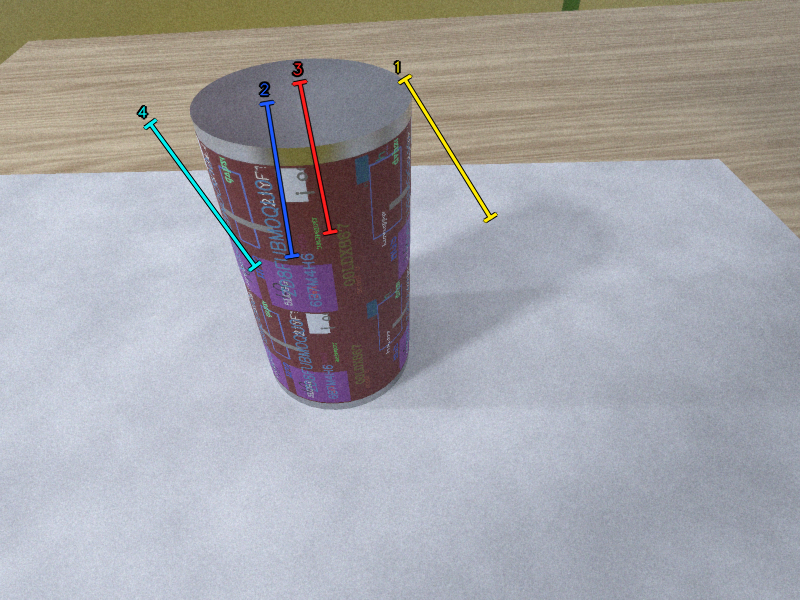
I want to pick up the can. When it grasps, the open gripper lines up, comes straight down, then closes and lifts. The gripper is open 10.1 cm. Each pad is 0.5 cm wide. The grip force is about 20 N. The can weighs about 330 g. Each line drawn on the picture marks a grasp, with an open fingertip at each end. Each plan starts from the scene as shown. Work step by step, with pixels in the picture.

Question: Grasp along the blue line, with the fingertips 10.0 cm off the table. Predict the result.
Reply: Open fingertips: (266, 103) and (292, 256)
Way in: clear.
The fingers overlap it by 2.2 cm from their tips.
Width at the pads: 6.2 cm
Once gripped, the pads press on it about 15° from head-on.
Weight: about 330 g
Center of mass: (326, 252), 1.2 cm horizontally from the middle of where it's gripped
The pads can hold that.
Answer: It's held firmly, and lifts cleanly.

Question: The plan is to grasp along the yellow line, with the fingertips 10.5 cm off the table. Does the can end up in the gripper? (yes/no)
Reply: Open fingertips: (404, 79) and (490, 217)
Way in: clear.
Between the pads: nothing. They close 0.8 cm to the side of it.
Answer: no
